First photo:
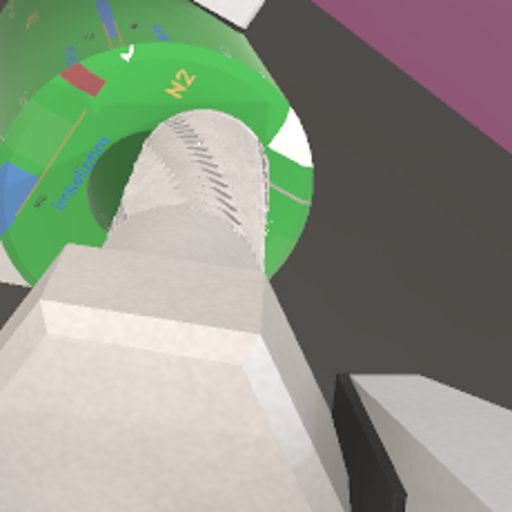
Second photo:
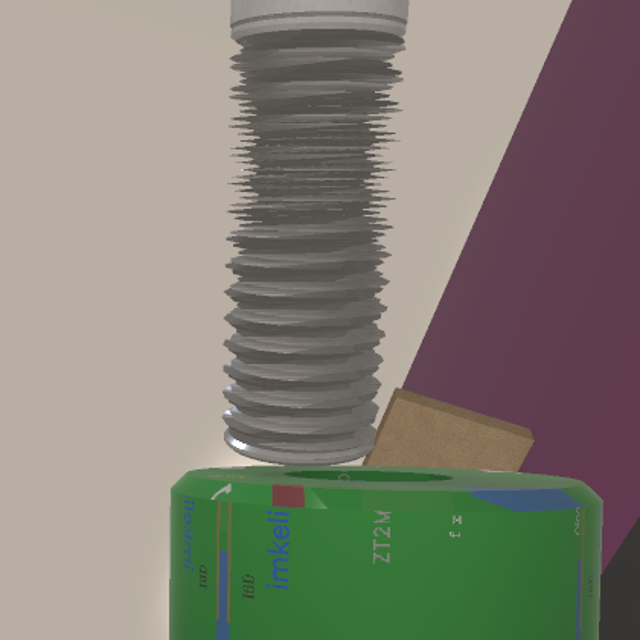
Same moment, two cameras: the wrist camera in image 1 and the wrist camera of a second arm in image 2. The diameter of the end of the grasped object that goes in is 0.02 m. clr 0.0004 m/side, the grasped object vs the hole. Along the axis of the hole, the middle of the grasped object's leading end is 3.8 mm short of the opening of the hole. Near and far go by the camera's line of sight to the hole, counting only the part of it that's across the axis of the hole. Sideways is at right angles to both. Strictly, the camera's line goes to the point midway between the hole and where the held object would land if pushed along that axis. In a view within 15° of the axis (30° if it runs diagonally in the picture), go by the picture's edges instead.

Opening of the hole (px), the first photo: (152, 190)
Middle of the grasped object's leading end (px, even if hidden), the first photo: (203, 168)
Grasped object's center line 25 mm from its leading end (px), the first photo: (191, 220)
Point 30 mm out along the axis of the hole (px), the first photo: (184, 284)
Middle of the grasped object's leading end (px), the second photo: (298, 443)
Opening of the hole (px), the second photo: (366, 475)
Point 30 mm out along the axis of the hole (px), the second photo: (371, 231)
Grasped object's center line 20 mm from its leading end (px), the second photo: (305, 286)
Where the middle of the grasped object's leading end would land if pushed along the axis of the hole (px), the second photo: (298, 472)
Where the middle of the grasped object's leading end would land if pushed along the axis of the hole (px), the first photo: (199, 158)
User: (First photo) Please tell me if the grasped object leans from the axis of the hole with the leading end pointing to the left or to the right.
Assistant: Right
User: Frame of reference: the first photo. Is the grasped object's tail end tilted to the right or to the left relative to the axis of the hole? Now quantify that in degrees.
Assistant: Left, 10°
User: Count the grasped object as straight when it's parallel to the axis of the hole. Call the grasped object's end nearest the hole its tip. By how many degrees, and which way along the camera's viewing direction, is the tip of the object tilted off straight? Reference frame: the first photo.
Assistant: 12° away from the camera
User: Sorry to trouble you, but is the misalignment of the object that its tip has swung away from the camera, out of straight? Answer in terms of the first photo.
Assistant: Yes
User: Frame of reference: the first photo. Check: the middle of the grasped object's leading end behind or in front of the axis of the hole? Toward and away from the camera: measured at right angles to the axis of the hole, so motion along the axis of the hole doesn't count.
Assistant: In front
